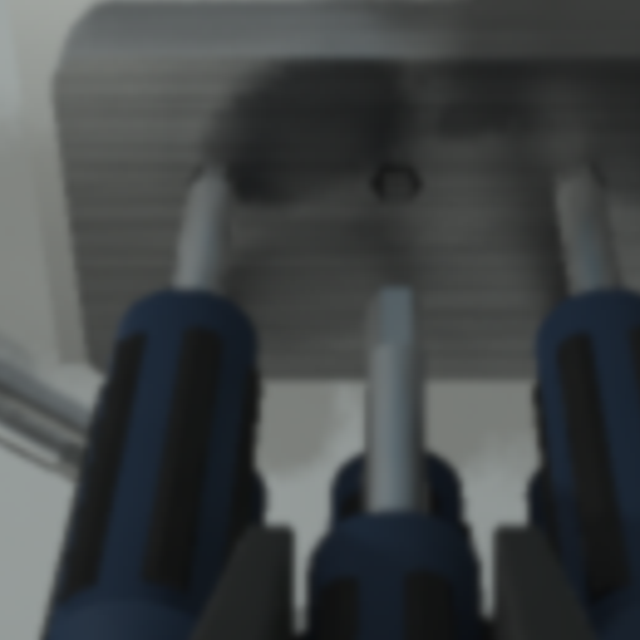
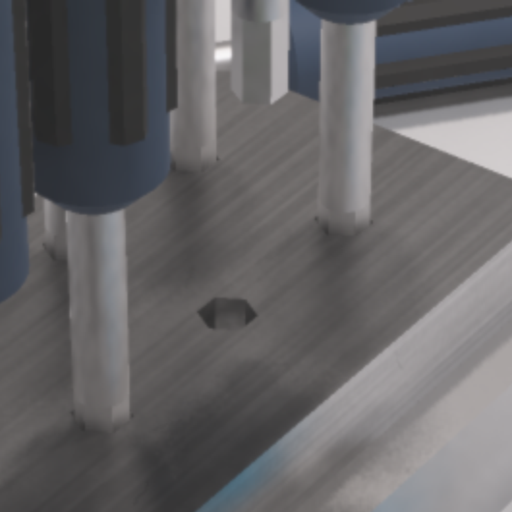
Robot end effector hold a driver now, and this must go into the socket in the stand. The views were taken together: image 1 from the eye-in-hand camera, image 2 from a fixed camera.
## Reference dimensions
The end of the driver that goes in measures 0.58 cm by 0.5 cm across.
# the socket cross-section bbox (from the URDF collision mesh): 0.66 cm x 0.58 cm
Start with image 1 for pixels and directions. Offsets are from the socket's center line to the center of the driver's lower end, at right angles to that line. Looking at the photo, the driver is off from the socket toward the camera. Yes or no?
Yes
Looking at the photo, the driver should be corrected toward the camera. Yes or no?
No
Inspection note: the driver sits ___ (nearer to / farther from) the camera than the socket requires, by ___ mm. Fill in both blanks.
Nearer to, 4.0 mm
